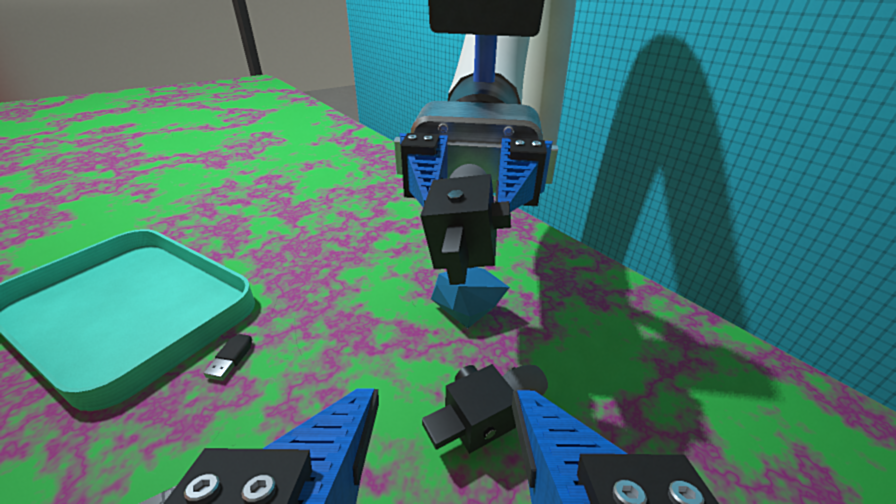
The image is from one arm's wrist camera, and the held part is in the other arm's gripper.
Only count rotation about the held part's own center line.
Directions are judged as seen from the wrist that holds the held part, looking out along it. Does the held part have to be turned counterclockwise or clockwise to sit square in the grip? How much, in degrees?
Counterclockwise, 10°

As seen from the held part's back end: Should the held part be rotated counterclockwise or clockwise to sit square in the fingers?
Counterclockwise

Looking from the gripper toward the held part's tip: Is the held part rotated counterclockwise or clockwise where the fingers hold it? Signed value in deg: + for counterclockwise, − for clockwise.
-10
